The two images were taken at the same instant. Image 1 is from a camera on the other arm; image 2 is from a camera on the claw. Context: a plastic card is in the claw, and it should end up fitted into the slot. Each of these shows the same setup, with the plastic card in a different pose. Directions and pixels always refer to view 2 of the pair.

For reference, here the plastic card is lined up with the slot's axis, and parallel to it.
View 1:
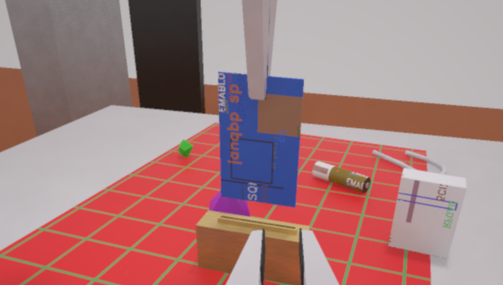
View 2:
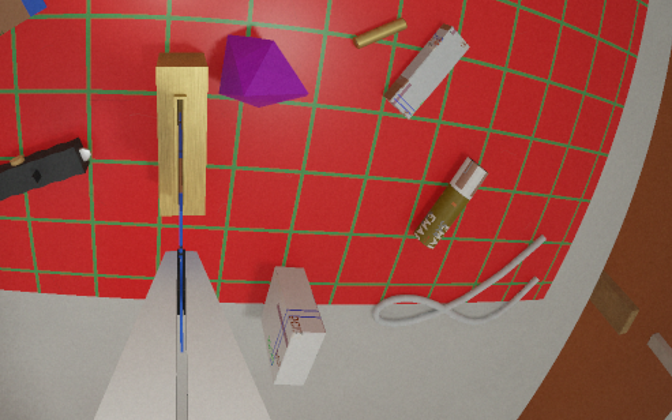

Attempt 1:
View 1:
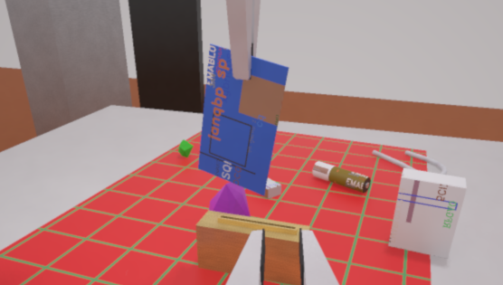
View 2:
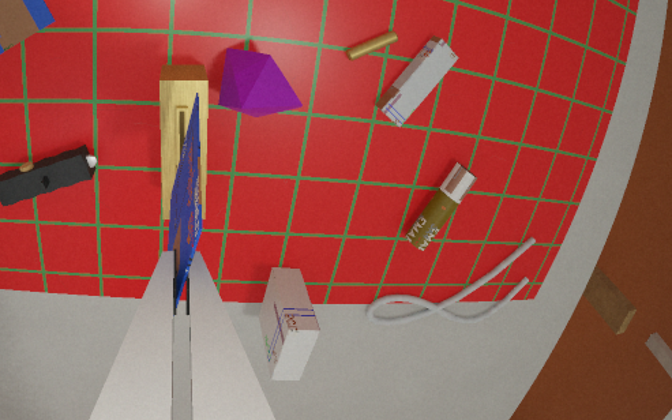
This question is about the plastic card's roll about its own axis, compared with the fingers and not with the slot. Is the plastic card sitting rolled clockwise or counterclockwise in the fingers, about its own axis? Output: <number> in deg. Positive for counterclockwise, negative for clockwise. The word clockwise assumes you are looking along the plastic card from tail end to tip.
-12
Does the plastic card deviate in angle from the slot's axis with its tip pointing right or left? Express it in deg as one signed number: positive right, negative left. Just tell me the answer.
1
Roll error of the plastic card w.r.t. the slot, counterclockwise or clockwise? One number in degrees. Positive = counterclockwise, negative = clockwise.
-12
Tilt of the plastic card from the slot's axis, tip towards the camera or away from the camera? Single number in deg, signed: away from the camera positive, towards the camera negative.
-9

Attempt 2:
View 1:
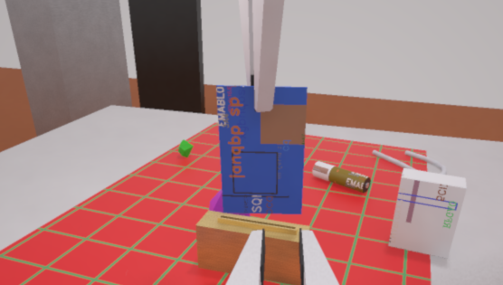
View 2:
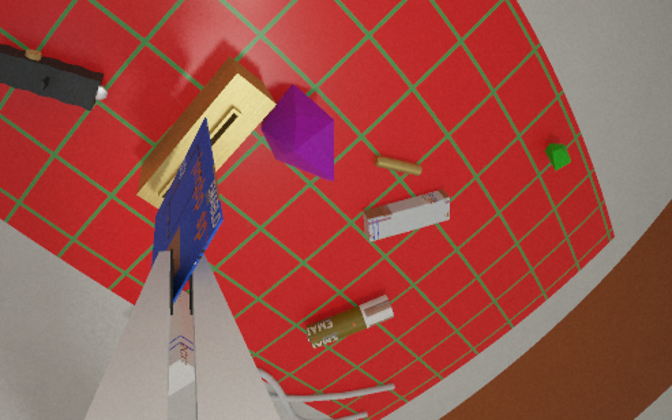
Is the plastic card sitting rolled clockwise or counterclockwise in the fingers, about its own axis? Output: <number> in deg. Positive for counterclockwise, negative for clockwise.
-25
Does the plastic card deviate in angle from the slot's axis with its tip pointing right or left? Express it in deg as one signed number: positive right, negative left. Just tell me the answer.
-1
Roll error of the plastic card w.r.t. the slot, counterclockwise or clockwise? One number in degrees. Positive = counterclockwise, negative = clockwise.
13
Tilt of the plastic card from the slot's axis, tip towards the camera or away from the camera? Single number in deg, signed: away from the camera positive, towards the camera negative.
1

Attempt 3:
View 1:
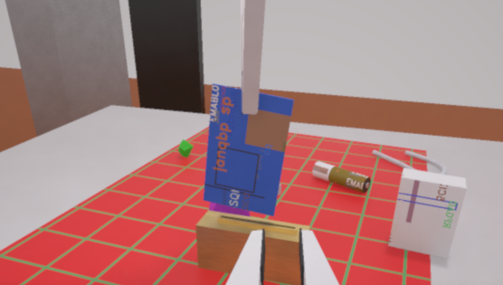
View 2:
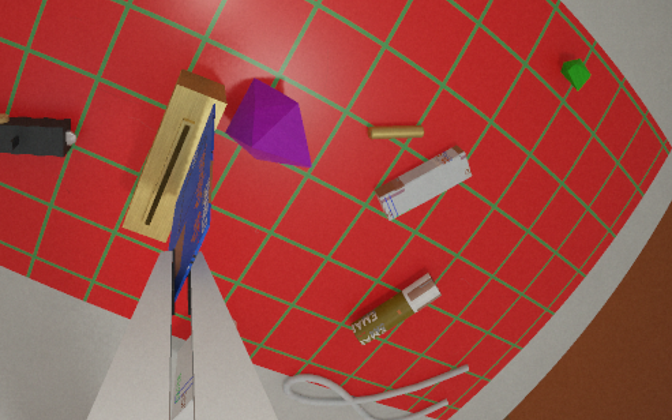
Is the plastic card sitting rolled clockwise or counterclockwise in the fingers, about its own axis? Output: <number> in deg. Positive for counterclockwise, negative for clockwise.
-18
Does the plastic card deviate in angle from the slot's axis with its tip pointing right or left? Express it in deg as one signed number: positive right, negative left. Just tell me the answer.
0
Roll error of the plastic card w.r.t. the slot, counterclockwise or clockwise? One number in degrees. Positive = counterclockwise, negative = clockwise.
3
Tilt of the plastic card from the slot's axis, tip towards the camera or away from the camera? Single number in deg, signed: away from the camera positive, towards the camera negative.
-6

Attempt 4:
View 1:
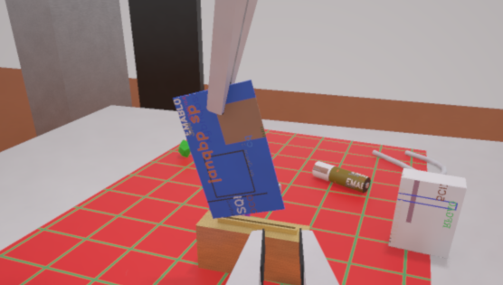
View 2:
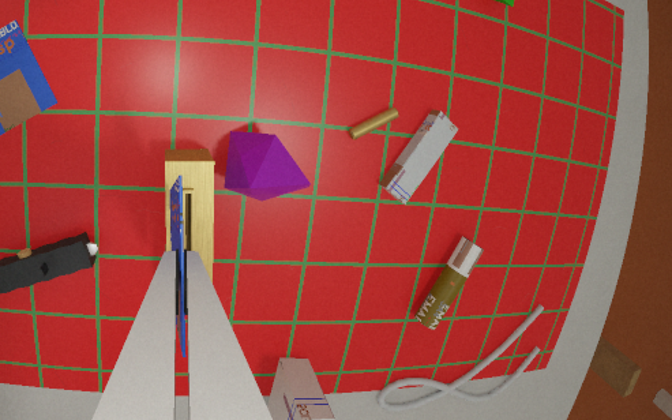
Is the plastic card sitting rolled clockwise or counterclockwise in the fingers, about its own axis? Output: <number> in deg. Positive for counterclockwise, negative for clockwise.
1
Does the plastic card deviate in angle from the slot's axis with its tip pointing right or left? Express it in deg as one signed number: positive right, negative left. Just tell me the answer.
-3
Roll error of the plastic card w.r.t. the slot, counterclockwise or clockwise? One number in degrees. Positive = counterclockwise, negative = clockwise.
0
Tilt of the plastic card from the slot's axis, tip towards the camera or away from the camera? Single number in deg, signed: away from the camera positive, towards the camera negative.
17
